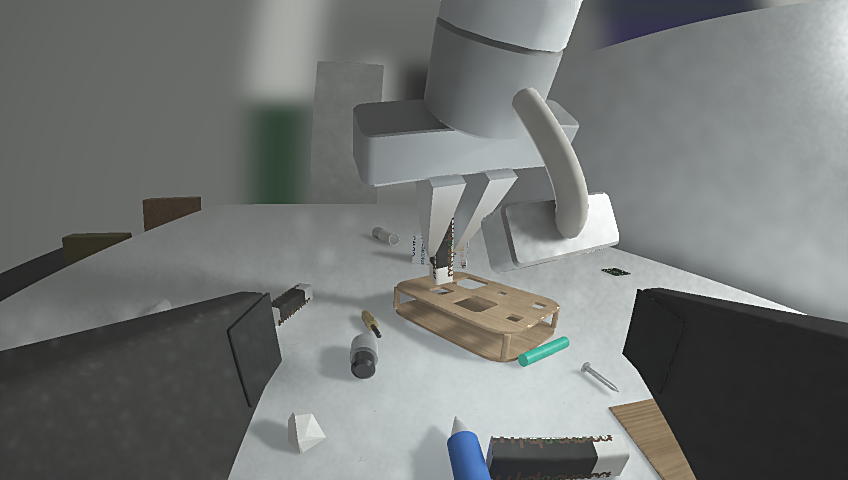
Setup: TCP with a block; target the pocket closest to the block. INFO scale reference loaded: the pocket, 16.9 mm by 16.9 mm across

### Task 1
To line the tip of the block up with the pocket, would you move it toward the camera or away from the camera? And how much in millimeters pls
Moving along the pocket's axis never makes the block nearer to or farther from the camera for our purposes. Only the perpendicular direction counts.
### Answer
Hard to tell from this view: somewhere between 3 mm toward and 8 mm away. A closer look or another angle would help.
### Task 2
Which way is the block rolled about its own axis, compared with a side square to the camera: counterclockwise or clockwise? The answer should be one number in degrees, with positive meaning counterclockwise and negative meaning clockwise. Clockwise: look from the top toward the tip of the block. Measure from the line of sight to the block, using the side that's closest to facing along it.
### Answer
+23.5
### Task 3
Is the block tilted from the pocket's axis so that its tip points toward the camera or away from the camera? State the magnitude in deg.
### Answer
Away, 16.8 deg
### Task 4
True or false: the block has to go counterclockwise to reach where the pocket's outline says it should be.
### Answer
True.
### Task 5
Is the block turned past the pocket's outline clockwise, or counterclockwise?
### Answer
clockwise
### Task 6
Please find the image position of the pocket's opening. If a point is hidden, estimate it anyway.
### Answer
(441, 290)
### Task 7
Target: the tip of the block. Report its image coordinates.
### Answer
(441, 278)
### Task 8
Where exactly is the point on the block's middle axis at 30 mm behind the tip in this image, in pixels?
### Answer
(441, 247)
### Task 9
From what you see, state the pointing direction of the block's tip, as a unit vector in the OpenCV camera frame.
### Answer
[0.02, 0.89, 0.46]
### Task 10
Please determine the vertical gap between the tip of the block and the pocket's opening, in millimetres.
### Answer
11 mm
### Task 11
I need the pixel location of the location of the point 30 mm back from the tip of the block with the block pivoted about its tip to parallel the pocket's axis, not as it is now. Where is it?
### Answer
(443, 244)
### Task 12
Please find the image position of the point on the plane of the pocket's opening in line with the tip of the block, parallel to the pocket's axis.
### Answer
(440, 290)
